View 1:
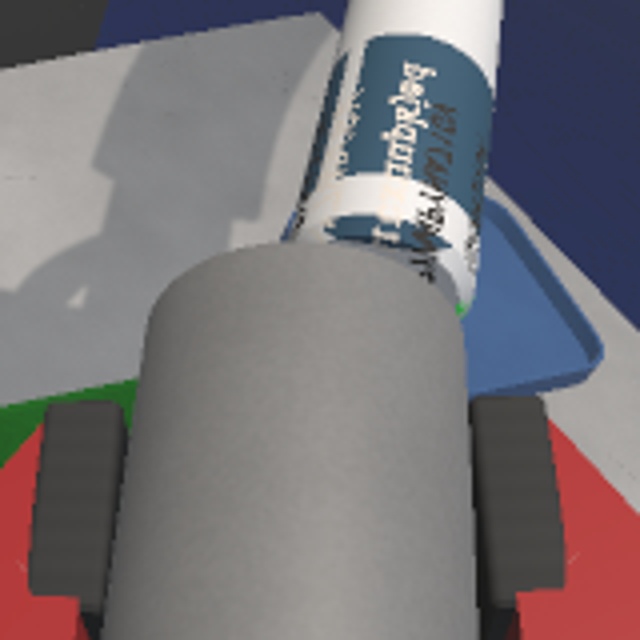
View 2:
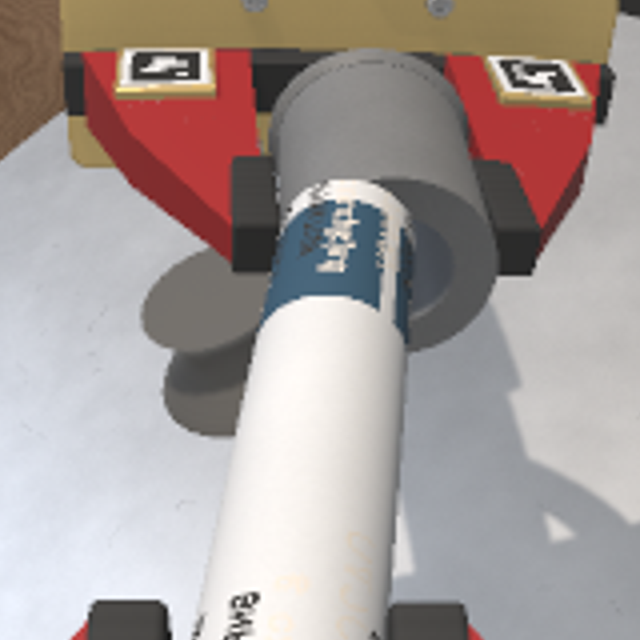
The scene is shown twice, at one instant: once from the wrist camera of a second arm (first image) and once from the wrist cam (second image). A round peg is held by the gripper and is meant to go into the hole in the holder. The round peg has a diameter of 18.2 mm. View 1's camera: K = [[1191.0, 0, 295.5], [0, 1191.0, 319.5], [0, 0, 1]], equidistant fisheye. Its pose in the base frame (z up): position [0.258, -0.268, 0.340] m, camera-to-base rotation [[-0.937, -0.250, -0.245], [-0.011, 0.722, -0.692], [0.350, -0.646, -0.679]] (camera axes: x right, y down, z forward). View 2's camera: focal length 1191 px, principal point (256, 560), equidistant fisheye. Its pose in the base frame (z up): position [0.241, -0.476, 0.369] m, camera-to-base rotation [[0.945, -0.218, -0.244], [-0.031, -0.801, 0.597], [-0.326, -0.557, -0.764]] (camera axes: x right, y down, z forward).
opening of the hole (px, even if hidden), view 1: (304, 349)
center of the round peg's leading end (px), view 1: (375, 293)
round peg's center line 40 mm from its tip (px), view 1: (421, 35)
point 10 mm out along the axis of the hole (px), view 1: (308, 272)
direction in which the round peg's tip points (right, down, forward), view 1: [-0.18, 0.76, -0.62]
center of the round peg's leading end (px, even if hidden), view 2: (348, 231)
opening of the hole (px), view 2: (390, 271)
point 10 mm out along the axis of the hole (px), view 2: (397, 313)
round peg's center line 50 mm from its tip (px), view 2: (312, 485)
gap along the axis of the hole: 1.2 mm
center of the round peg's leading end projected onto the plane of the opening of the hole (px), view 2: (348, 226)
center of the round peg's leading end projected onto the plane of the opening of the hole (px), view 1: (375, 303)

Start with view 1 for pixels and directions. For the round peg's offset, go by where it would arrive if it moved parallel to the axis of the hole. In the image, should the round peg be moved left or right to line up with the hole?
Left

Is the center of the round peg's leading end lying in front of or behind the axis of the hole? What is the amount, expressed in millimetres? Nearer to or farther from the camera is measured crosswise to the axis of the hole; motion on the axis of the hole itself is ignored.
in front, 7.2 mm

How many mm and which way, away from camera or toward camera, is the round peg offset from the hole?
7.2 mm toward the camera.

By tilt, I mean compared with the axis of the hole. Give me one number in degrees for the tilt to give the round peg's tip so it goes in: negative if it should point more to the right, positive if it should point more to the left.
-8°

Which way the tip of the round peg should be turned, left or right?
It should be turned to the right.

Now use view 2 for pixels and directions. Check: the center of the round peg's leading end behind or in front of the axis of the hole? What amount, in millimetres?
in front, 8.4 mm

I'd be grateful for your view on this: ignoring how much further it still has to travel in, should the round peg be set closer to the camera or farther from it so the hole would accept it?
farther
